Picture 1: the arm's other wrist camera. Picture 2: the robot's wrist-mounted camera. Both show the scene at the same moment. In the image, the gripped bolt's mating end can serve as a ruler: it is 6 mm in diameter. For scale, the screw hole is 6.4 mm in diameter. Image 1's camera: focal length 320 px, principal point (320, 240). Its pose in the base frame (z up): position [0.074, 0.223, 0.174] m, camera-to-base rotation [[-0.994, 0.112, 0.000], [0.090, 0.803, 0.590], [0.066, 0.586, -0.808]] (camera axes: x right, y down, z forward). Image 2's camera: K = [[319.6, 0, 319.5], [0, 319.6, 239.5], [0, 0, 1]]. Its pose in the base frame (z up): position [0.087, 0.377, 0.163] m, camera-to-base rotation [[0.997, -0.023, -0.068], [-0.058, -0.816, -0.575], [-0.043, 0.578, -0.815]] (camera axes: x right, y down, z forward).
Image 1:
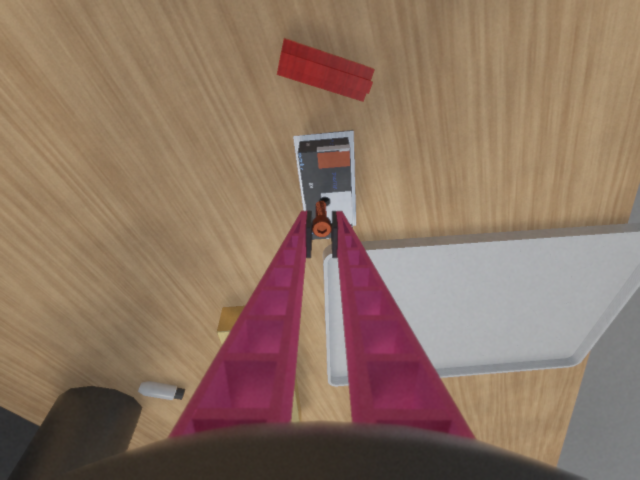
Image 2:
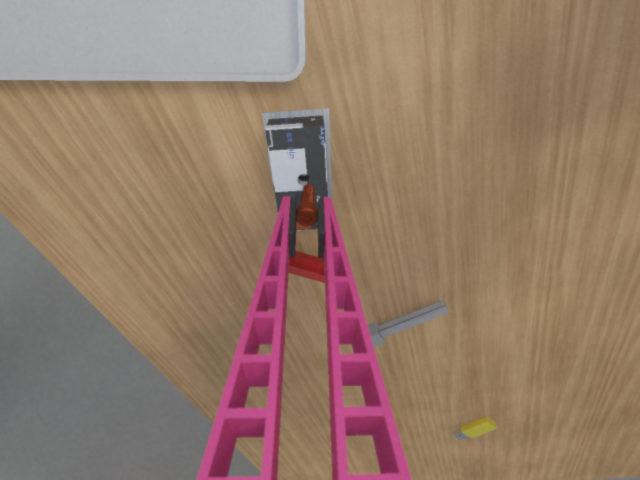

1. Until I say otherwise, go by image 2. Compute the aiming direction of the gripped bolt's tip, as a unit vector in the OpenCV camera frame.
[0.00, -0.62, 0.79]

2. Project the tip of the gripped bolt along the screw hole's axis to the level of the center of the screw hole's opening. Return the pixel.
(308, 183)

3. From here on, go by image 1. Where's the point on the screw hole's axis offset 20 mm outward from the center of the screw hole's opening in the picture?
(325, 221)

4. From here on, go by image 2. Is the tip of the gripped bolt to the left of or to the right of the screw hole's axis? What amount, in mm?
Right, 2.3 mm

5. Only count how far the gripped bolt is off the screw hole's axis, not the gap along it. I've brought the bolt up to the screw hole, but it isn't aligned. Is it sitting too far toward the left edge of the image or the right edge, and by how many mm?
The right edge, 2.3 mm

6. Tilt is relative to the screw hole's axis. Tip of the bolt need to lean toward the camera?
No

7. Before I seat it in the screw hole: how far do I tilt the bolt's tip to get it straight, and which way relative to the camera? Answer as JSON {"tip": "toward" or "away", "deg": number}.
{"tip": "away", "deg": 3}

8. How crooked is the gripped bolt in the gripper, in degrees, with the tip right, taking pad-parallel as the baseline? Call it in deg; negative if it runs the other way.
2

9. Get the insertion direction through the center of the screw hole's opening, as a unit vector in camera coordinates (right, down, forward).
[-0.03, -0.57, 0.82]

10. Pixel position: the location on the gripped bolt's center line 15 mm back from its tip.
(307, 206)

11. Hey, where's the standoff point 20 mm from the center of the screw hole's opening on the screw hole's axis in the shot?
(303, 199)

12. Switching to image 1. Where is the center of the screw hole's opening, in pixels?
(324, 201)

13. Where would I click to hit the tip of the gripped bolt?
(320, 205)

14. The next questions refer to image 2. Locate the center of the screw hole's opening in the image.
(303, 180)

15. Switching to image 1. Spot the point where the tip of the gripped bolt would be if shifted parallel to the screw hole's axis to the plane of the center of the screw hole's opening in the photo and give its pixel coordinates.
(320, 199)

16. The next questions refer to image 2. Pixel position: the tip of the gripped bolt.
(308, 189)

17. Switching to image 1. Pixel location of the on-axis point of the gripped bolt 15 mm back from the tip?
(321, 219)

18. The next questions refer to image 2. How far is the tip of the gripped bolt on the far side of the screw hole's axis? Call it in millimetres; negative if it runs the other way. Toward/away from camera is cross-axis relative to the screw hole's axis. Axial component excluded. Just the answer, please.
1.5

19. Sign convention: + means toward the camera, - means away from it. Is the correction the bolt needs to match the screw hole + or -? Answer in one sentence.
The correction is +.
